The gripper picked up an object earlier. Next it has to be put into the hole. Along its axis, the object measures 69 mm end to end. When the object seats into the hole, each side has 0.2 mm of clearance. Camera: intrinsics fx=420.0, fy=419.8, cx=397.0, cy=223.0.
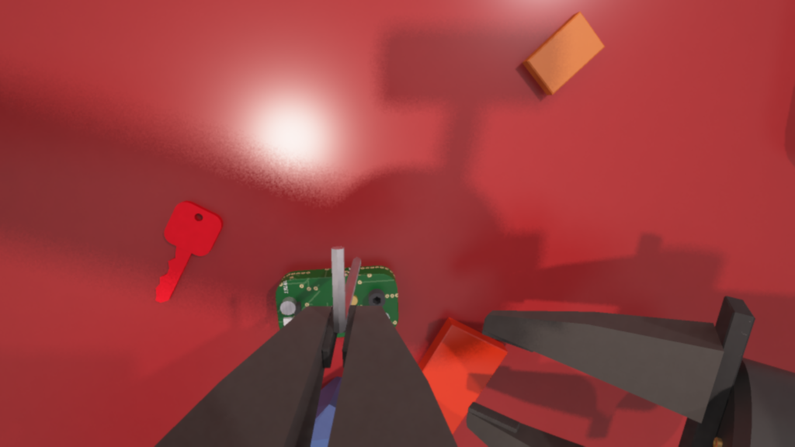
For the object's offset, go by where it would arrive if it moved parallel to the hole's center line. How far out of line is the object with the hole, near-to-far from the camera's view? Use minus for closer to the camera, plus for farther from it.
-25.7 mm
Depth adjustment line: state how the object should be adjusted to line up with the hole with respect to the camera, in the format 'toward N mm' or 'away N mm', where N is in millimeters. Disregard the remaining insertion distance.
away 25.7 mm
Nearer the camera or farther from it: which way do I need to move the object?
Farther from it.
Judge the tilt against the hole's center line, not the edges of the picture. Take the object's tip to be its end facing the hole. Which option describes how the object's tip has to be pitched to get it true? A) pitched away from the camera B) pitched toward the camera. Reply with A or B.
B
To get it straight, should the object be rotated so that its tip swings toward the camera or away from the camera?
Toward the camera
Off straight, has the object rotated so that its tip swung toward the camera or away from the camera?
Away from the camera
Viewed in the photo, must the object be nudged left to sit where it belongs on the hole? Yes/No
No
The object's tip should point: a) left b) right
a
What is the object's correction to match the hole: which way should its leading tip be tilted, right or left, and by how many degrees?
Left, 4 degrees
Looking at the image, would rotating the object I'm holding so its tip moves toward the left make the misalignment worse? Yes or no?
No
